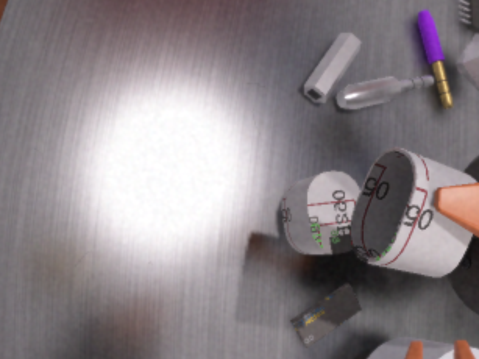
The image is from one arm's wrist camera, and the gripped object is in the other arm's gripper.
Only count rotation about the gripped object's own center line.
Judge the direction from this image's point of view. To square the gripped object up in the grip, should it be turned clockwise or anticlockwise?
Anticlockwise

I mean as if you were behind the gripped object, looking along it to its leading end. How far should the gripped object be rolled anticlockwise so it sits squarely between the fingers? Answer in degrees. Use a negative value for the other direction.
-26

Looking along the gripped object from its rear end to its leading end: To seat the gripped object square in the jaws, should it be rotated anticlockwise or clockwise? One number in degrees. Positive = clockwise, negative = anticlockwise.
26

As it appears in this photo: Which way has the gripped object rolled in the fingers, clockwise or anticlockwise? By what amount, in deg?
26 degrees clockwise
